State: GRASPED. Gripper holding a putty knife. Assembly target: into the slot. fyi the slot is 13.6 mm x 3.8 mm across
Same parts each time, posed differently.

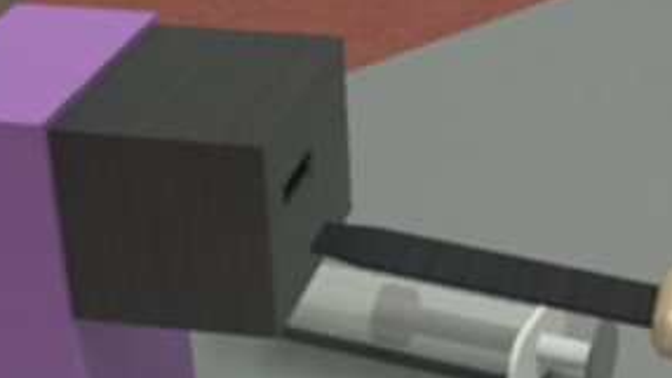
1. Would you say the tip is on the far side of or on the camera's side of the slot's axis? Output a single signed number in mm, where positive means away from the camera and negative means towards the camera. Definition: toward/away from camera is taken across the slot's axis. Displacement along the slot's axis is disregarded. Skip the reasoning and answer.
-1.6
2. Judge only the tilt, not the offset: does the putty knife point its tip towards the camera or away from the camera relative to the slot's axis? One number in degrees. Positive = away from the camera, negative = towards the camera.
-3
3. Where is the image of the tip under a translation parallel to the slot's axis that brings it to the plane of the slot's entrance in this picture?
[291, 234]
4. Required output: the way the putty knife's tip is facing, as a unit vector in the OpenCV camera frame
[-0.97, -0.20, 0.11]

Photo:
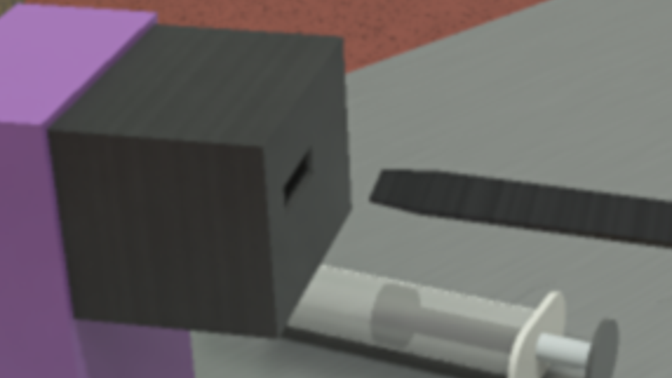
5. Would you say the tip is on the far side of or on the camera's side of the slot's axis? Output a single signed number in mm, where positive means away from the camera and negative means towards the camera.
-3.9
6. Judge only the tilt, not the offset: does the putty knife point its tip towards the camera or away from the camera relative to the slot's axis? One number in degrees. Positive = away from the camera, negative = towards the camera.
-3
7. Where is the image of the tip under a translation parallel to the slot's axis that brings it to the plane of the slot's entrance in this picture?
[291, 178]
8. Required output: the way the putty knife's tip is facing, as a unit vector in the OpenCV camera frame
[-0.98, -0.13, 0.12]

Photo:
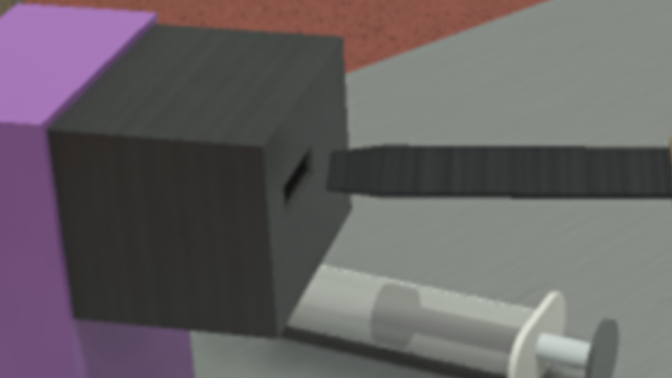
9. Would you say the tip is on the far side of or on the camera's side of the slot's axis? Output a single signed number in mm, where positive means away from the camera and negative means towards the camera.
-1.0
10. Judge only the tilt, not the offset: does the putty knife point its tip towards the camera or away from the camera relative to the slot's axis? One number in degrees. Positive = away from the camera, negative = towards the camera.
-9
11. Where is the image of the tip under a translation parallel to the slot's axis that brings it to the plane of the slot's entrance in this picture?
[297, 168]
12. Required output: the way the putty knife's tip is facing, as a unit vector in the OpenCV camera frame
[-1.00, -0.01, 0.02]

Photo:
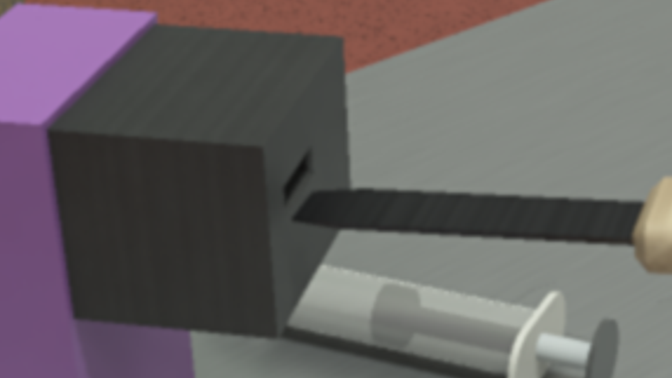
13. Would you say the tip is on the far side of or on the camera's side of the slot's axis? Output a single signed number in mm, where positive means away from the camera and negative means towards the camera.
-3.5
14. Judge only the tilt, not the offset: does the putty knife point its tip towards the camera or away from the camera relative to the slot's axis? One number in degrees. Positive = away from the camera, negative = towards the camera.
7
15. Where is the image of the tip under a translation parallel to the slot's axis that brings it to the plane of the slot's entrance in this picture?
[290, 204]
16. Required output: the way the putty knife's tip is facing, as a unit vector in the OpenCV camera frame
[-0.96, -0.05, 0.28]

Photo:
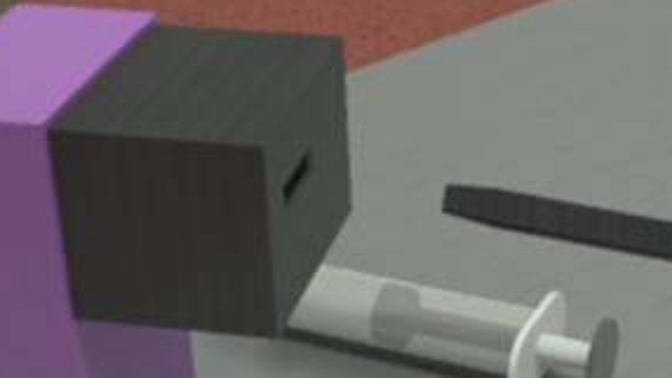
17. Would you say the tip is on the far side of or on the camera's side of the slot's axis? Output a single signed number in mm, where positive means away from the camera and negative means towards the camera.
1.9
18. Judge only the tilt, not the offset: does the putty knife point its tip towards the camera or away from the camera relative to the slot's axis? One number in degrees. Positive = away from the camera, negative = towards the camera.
-12
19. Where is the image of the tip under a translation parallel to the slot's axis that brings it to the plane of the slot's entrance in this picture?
[301, 186]
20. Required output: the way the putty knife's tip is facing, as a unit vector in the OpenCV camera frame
[-0.98, -0.19, -0.04]

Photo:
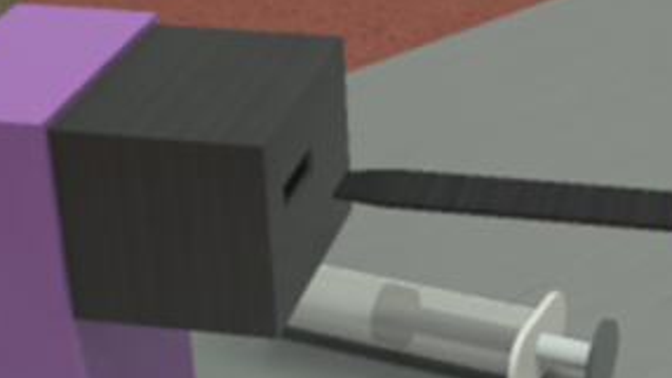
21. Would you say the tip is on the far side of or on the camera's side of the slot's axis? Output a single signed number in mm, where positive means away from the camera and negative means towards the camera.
0.0
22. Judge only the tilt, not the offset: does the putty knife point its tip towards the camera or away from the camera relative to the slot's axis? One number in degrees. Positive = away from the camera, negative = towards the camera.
0
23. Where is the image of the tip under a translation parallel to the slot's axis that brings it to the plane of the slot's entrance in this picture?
[298, 180]
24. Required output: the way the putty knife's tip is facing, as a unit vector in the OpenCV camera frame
[-0.98, -0.08, 0.17]

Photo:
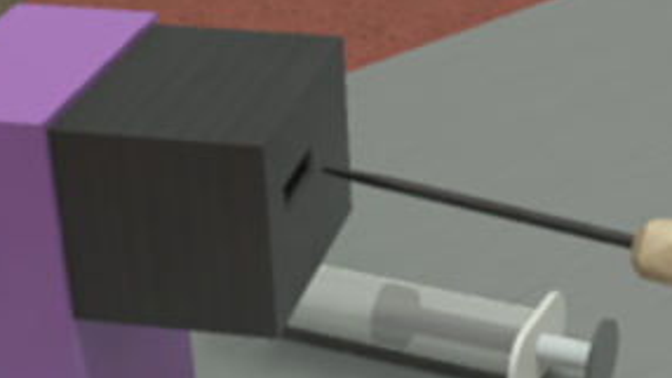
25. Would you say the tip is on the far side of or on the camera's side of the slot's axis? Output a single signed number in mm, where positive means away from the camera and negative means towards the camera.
3.9
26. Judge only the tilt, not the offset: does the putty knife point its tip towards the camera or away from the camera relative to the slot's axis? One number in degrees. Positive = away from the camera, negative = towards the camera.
15
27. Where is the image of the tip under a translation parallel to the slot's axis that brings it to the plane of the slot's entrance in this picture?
[306, 168]
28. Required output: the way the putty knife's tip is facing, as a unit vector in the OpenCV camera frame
[-0.89, -0.21, 0.41]

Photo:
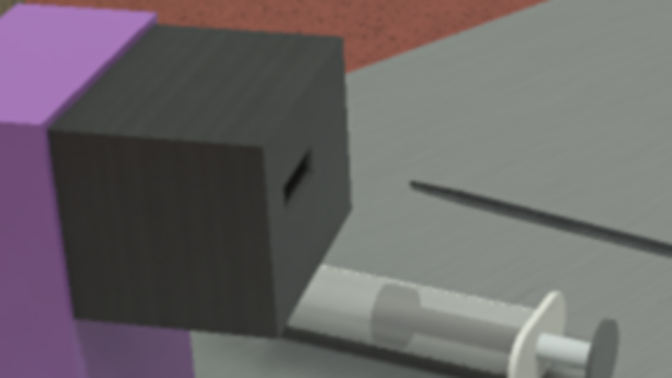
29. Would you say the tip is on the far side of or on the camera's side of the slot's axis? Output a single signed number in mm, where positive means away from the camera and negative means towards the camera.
3.0
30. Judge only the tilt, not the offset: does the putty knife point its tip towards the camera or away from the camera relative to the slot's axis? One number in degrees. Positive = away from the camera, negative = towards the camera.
-8
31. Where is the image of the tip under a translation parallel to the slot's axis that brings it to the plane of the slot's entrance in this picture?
[304, 176]
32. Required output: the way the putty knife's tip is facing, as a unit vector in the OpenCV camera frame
[-0.97, -0.25, 0.03]
